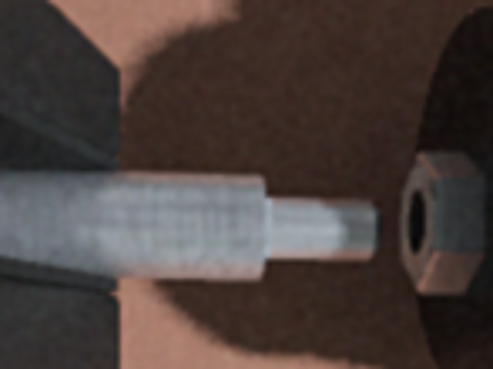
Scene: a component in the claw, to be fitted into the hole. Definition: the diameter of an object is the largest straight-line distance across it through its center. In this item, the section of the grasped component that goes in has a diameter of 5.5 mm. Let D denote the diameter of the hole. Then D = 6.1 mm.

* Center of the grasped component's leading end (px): [376, 230]
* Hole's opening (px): [416, 222]
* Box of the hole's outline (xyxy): [407, 189, 426, 255]
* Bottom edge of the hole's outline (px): [415, 255]
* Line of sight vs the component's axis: 75°
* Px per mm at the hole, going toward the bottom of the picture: 10.8
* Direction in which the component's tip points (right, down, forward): [0.98, 0.00, 0.17]
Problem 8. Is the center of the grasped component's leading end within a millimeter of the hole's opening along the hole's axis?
No
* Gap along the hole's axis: 4.0 mm
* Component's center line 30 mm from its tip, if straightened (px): [43, 223]
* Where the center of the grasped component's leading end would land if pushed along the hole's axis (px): [417, 231]
